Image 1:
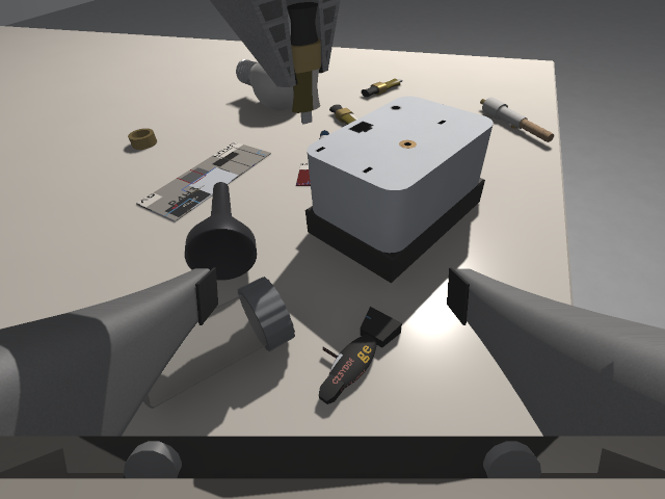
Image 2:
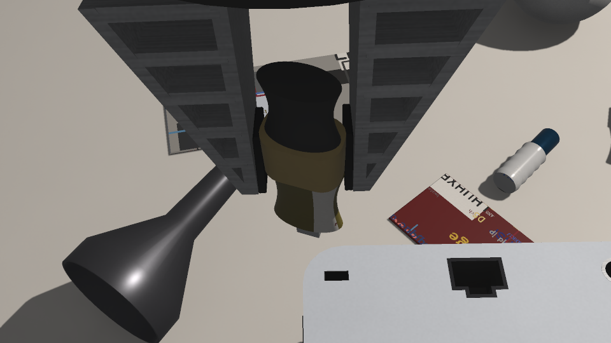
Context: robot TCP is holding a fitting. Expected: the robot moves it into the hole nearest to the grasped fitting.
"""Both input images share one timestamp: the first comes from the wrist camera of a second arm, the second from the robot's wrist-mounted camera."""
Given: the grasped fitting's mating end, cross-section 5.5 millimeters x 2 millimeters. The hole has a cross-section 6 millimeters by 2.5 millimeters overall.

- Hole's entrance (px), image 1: (320,149)
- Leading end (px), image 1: (306,122)
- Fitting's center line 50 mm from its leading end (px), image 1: (303,21)
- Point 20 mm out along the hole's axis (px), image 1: (317,116)
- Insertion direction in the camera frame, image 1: [0.05, 0.73, 0.68]
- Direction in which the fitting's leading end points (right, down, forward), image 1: [-0.02, 0.65, 0.76]
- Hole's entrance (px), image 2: (336,275)
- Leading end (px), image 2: (309,231)
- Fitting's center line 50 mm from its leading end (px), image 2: (300,104)
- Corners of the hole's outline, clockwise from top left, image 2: (324,271), (347,271), (348,279), (325,280)
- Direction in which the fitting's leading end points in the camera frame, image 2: [0.04, 0.51, 0.86]
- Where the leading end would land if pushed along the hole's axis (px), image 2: (309,269)
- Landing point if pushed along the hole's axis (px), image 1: (309,152)
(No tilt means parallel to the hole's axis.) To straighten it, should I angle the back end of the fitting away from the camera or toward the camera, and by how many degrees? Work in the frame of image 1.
Away from the camera, 6 degrees
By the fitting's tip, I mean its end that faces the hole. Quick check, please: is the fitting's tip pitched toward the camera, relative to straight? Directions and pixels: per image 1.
No
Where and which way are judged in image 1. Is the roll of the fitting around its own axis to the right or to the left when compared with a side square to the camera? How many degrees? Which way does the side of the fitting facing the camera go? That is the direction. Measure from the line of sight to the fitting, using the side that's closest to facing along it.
Unclear from this view: somewhere between 6° right and 54° right. A closer look or another angle would help.
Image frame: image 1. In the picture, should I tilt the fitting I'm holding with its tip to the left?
No
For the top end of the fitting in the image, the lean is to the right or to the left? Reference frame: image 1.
right
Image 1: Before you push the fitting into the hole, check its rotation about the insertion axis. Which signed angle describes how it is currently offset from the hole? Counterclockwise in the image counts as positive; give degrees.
-19°
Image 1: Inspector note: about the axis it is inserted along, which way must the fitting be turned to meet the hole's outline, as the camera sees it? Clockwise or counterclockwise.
counterclockwise
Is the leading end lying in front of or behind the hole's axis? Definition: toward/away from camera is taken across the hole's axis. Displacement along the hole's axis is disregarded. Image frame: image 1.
In front
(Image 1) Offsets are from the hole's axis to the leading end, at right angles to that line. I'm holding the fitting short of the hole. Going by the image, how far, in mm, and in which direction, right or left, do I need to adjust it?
6.4 mm, right
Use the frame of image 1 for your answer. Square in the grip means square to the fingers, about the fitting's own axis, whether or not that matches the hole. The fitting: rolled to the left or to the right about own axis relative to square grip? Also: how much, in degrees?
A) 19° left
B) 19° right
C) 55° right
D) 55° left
A
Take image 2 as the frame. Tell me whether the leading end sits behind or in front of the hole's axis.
Behind
